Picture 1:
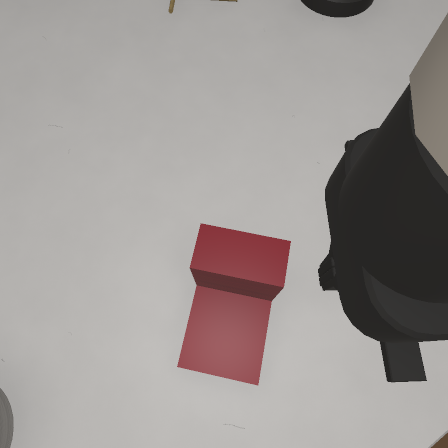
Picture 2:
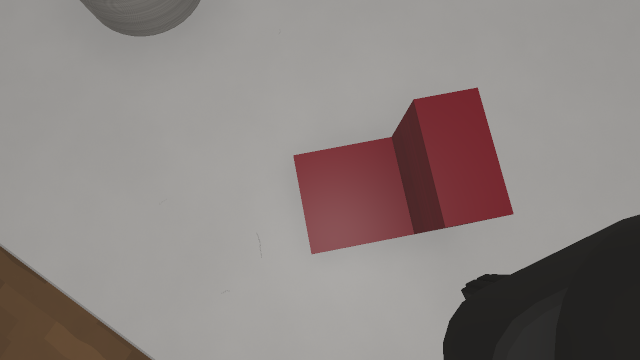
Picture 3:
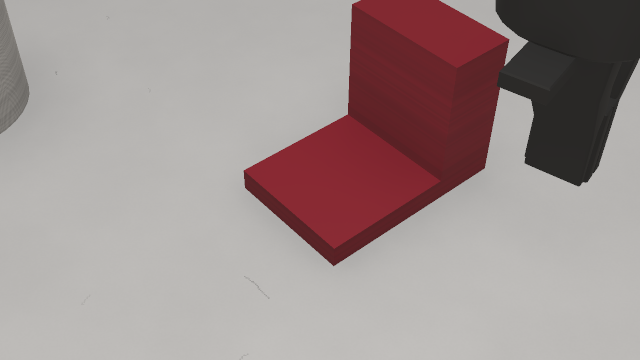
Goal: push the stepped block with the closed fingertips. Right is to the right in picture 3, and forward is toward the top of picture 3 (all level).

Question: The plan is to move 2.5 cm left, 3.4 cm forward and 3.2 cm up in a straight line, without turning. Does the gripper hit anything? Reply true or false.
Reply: true
